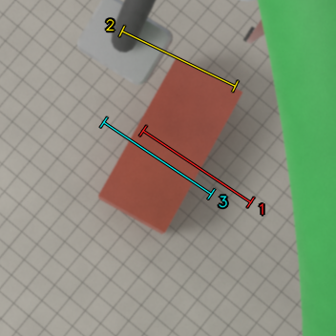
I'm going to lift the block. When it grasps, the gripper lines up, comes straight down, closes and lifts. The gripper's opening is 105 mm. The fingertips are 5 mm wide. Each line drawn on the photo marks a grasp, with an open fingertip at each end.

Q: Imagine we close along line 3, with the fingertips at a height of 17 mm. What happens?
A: It's held firmly, and lifts cleanly.
